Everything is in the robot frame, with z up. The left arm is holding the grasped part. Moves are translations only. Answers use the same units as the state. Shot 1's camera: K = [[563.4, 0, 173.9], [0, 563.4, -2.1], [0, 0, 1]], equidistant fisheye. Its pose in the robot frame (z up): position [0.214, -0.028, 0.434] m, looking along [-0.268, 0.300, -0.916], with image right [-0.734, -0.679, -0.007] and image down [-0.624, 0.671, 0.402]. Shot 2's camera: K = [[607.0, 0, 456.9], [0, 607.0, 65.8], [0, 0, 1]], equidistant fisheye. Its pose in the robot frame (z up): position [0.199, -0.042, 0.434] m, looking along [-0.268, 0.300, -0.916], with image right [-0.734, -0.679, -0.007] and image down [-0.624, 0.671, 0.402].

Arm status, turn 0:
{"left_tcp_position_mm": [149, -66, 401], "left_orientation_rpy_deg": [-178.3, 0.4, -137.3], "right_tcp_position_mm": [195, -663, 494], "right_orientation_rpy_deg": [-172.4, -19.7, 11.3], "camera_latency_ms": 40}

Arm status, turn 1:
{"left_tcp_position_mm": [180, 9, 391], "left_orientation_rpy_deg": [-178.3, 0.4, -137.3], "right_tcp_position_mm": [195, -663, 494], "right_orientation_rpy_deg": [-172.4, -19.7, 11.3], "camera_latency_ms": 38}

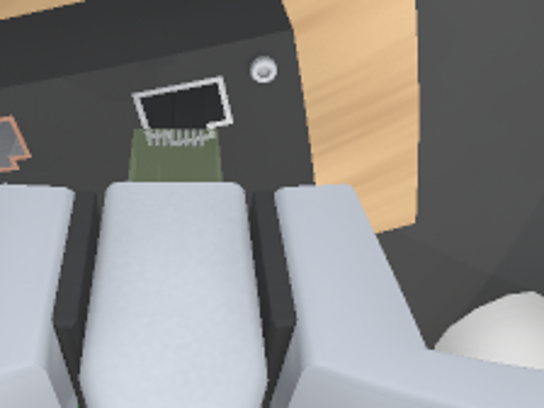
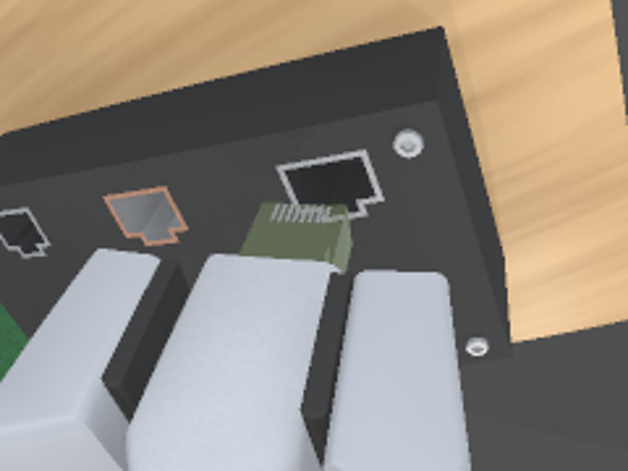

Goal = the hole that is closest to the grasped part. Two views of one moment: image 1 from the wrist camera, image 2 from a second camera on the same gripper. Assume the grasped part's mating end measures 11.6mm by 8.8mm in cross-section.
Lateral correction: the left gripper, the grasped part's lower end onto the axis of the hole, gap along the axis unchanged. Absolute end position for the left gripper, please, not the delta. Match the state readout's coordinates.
[179, 9, 391]

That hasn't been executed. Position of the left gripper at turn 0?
[149, -66, 401]

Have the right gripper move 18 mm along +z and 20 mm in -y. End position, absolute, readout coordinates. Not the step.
[195, -683, 512]
